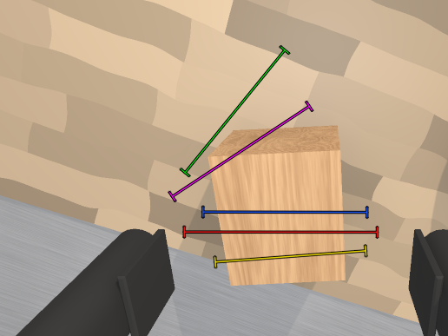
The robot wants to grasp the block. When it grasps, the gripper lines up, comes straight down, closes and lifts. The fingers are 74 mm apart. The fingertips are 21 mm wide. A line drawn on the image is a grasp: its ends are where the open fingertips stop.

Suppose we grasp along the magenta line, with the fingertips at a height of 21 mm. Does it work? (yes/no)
no
